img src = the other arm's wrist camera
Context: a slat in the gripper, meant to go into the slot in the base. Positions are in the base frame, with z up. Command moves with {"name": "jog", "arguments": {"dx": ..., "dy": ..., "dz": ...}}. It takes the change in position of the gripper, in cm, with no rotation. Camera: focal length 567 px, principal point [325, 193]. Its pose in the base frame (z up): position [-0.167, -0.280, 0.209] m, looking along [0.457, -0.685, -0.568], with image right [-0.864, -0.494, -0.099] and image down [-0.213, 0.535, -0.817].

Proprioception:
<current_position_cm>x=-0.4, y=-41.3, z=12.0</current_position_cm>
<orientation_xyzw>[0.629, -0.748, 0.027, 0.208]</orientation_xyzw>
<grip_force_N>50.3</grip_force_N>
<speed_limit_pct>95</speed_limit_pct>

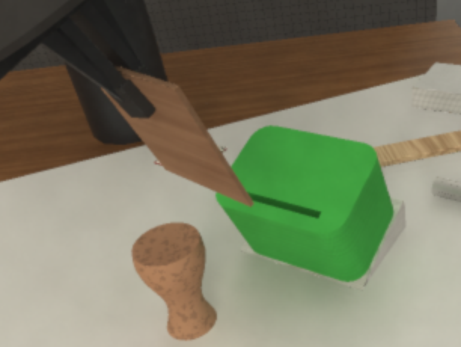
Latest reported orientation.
[0.629, -0.748, 0.027, 0.208]
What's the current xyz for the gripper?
x=-0.4, y=-41.3, z=12.0
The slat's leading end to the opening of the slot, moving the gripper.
{"name": "jog", "arguments": {"dx": -1.3, "dy": -2.5, "dz": -2.2}}
